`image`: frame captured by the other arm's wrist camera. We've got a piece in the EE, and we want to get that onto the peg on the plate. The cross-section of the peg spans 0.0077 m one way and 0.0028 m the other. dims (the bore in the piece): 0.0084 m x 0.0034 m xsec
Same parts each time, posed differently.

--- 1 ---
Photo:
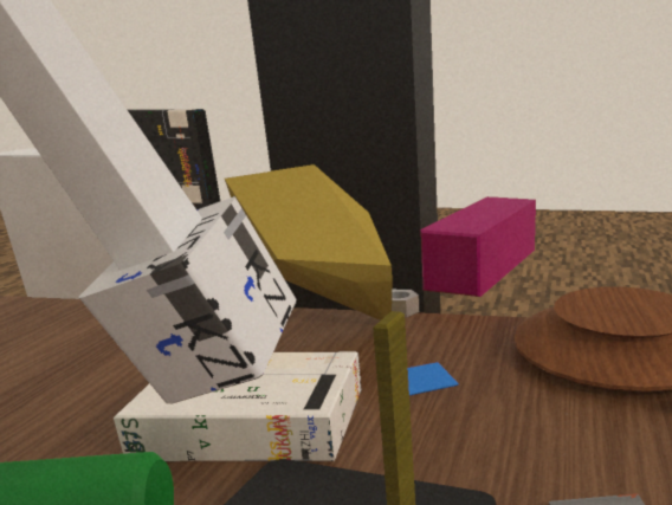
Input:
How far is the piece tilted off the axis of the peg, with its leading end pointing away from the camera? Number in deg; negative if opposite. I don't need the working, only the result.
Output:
6
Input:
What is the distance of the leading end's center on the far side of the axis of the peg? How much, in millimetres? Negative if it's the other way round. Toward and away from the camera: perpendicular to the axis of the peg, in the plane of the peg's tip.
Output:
-17.8
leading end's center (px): [236, 349]
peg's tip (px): [388, 317]
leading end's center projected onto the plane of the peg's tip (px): [241, 375]
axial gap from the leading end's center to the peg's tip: 4.2 mm

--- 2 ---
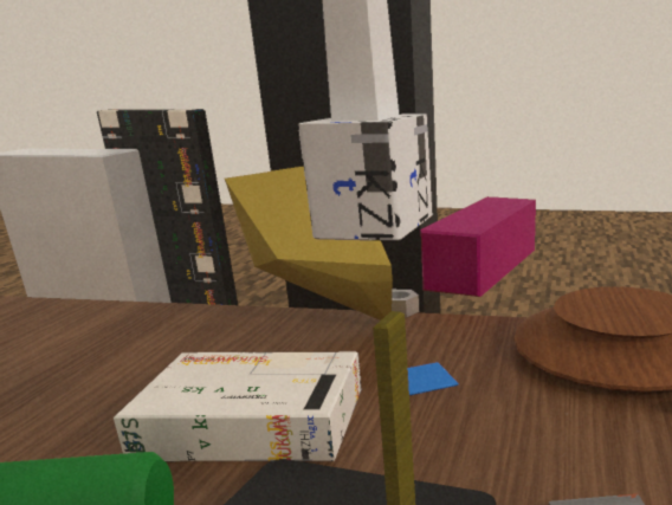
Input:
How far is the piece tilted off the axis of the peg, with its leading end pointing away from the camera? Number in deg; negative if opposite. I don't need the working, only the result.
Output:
0
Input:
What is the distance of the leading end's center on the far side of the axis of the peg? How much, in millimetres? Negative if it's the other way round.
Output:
2.4
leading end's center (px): [376, 226]
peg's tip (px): [388, 317]
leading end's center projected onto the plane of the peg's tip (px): [382, 313]
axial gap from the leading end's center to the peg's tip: 15.7 mm

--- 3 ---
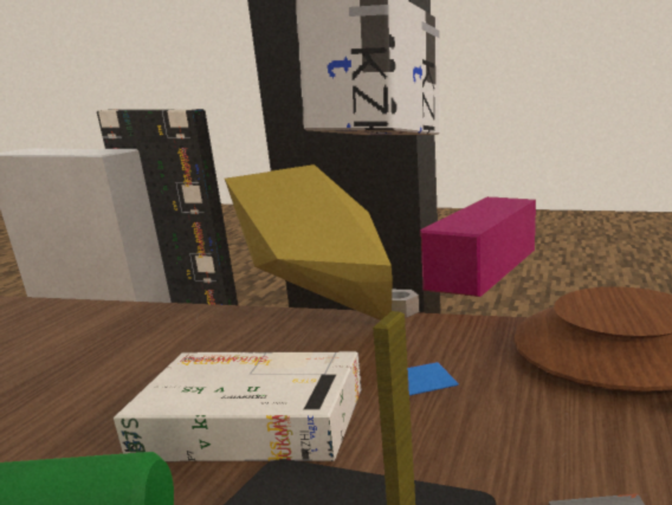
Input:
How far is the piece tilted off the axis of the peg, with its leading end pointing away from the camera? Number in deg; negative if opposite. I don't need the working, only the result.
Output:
-7
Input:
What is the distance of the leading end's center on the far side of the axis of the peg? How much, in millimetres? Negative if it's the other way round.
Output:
0.1
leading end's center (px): [376, 132]
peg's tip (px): [388, 317]
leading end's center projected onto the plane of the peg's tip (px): [388, 317]
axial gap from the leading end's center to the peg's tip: 31.1 mm

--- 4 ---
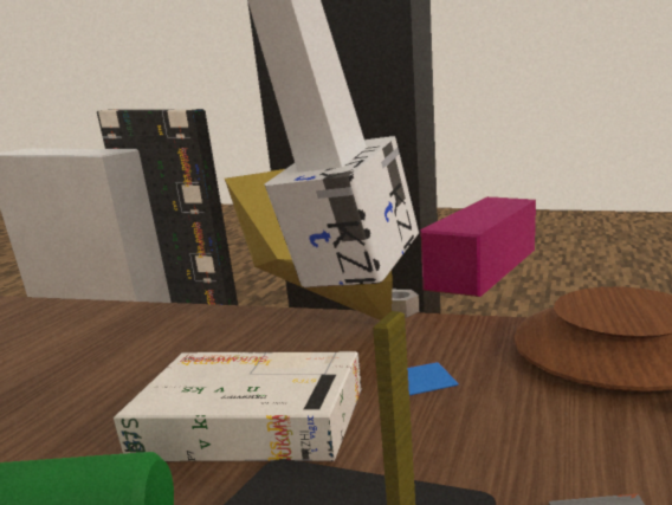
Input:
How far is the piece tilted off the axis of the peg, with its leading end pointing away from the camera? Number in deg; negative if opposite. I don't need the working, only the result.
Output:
7
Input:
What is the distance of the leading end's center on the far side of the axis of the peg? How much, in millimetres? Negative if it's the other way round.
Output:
1.9
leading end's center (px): [363, 259]
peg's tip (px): [388, 317]
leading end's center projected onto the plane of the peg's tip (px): [367, 315]
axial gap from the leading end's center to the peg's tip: 10.4 mm

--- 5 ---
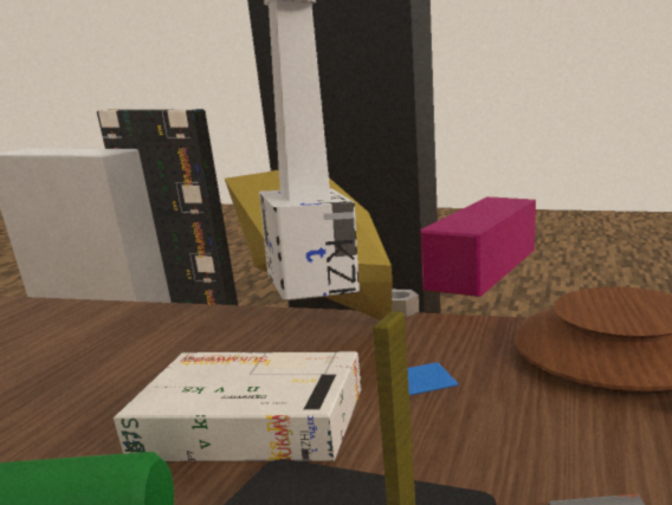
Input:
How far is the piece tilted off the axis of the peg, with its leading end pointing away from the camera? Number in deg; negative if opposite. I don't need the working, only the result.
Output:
-1
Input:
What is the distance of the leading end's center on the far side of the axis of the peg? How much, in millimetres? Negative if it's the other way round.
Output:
22.5
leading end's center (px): [312, 283]
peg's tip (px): [388, 317]
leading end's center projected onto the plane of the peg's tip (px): [312, 285]
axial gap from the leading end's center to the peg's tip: 0.5 mm

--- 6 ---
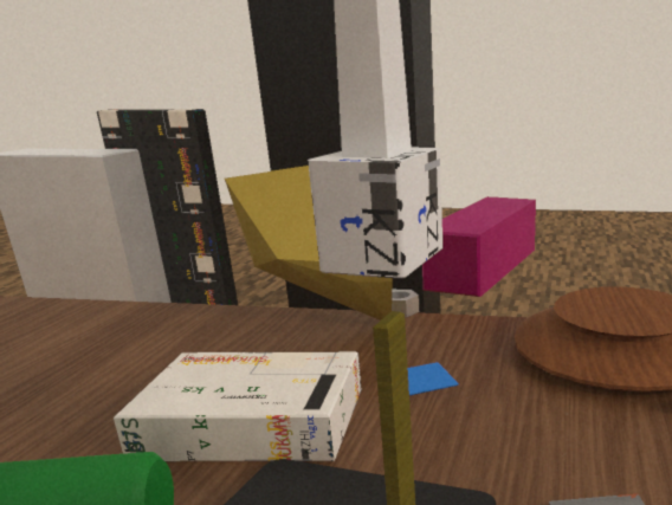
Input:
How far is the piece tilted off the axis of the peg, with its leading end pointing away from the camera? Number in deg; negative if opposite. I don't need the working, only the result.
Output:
0
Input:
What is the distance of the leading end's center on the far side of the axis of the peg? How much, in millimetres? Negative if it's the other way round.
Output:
0.0
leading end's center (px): [385, 259]
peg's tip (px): [388, 317]
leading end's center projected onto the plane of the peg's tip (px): [388, 317]
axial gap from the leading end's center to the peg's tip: 10.6 mm

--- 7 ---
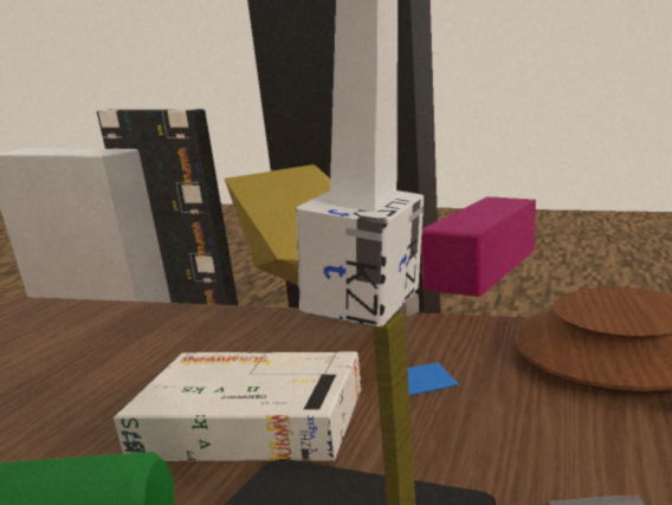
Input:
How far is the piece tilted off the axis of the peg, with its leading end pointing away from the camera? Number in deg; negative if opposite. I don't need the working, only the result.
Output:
5
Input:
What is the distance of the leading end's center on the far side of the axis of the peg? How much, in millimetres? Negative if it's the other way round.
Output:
1.7
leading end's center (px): [362, 298]
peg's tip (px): [388, 317]
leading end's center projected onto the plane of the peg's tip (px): [363, 316]
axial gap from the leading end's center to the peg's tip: 3.3 mm

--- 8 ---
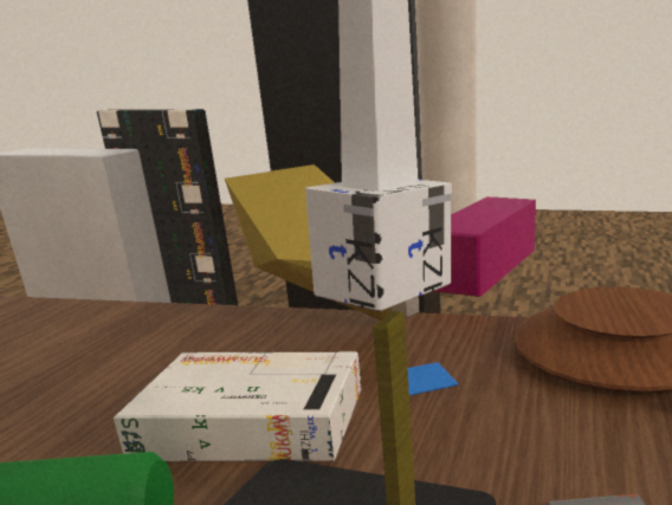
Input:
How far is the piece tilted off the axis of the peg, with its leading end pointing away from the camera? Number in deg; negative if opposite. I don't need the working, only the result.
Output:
-1
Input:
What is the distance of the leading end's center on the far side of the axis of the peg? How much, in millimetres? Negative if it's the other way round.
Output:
-1.6
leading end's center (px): [384, 289]
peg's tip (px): [388, 317]
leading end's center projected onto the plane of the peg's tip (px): [387, 320]
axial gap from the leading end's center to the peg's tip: 5.8 mm
